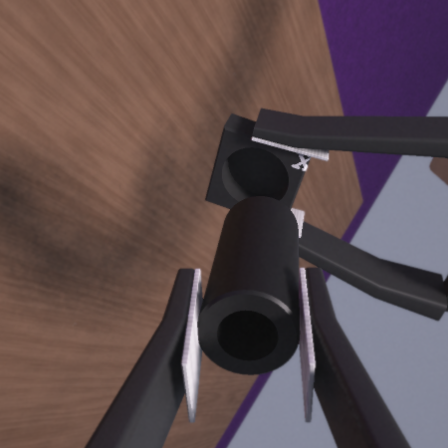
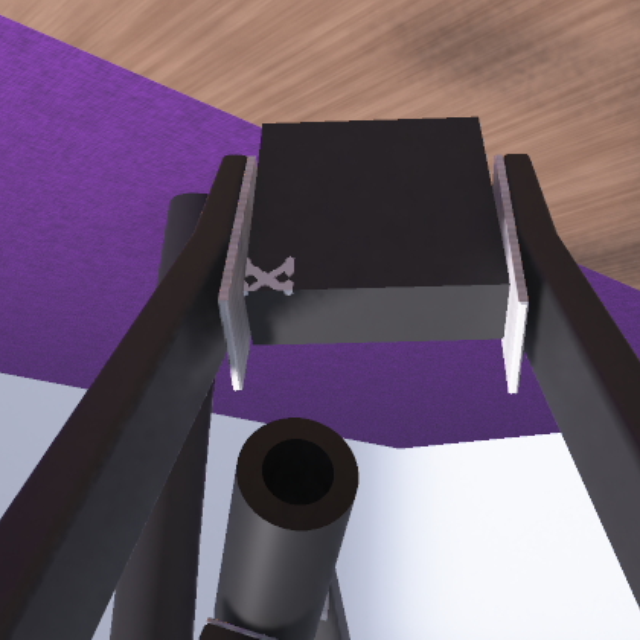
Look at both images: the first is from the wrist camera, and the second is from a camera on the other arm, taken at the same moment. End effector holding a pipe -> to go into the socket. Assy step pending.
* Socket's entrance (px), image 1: [254, 178]
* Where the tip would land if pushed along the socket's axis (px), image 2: [273, 299]
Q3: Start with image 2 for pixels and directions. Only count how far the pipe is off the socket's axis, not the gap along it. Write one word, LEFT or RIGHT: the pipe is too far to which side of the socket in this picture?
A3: LEFT
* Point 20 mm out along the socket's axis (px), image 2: [371, 314]
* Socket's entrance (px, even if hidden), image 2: [368, 251]
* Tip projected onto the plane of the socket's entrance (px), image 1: [287, 155]
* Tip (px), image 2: [298, 470]
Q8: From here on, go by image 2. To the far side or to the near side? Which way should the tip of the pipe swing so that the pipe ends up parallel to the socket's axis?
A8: Near side
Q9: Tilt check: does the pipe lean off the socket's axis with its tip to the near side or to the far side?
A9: Far side
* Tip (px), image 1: [260, 231]
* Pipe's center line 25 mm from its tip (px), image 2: [285, 530]
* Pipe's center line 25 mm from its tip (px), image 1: [256, 262]
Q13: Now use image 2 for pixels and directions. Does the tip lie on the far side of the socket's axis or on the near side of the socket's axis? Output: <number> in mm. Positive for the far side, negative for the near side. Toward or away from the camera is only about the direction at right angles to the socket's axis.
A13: -9.6
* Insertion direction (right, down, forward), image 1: [0.22, -0.57, 0.79]
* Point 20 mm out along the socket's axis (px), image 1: [245, 199]
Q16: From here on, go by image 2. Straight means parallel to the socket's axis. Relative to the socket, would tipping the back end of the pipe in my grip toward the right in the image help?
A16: Yes
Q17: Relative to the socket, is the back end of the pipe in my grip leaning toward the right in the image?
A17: No
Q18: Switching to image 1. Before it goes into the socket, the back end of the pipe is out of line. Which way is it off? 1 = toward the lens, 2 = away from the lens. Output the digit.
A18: 1
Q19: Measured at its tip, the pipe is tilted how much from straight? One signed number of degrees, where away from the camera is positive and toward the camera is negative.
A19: +12°
